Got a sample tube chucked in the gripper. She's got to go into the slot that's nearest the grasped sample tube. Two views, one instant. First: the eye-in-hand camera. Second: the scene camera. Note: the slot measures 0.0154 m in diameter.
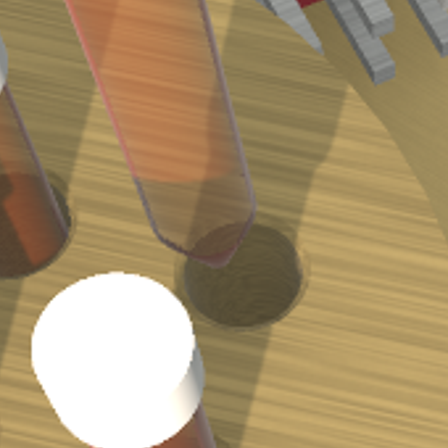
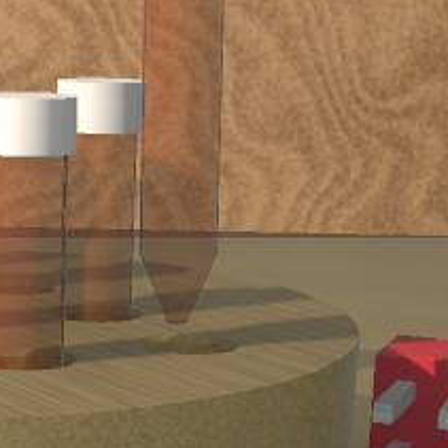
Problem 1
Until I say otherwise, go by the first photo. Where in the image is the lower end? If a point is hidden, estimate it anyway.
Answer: [217, 256]

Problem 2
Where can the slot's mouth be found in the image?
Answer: [242, 269]

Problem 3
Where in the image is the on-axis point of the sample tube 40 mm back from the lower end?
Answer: [156, 64]

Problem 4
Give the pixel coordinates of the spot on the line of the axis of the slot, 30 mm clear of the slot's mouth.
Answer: [214, 141]

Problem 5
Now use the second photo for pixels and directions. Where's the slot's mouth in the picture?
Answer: [187, 343]

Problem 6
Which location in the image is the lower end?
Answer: [176, 322]

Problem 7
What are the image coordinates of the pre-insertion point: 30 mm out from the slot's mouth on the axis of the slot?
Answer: [195, 163]

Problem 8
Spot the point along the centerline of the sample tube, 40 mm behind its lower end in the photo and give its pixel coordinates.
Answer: [182, 79]

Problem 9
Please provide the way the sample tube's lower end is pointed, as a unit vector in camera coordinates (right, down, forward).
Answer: [0.00, 0.97, 0.26]

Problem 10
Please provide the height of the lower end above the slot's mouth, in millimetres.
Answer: 3.2 mm

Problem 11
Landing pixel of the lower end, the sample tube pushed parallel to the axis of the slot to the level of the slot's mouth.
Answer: [176, 341]

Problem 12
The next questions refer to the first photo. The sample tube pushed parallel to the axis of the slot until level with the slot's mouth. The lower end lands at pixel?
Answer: [220, 268]

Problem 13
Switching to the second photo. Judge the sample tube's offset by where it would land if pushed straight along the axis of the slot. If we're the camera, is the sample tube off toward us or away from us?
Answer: away from us

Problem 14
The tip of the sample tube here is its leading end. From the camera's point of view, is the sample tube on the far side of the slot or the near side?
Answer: The far side

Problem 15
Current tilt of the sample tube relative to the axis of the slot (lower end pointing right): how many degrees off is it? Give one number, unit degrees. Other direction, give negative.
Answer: 1

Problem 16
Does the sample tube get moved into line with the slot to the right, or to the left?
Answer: right

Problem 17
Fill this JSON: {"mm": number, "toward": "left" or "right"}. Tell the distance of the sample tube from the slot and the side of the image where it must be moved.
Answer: {"mm": 1.9, "toward": "right"}

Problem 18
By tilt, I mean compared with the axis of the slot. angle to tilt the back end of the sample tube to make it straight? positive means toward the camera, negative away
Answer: +2°
